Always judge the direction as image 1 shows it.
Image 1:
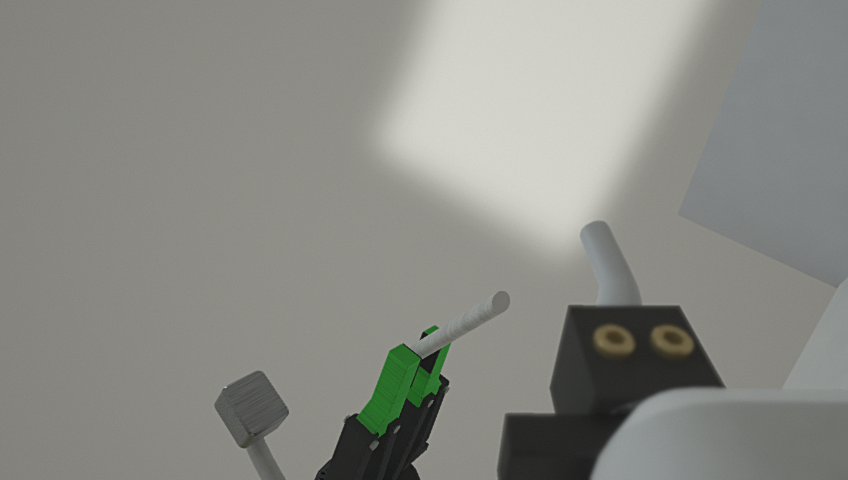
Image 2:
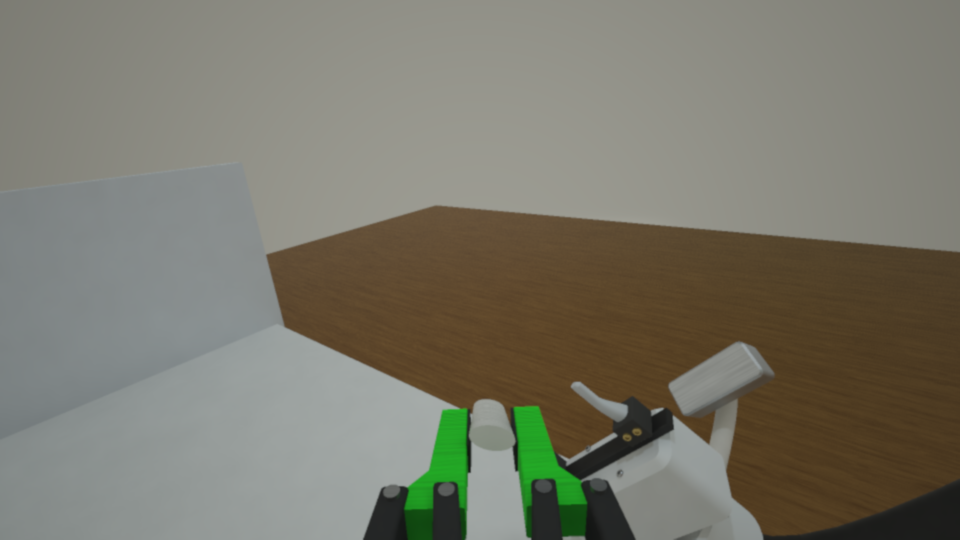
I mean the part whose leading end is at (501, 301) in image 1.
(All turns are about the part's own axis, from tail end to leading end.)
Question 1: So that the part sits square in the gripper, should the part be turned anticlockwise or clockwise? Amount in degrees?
10 degrees clockwise

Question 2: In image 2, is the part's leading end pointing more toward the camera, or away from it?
away
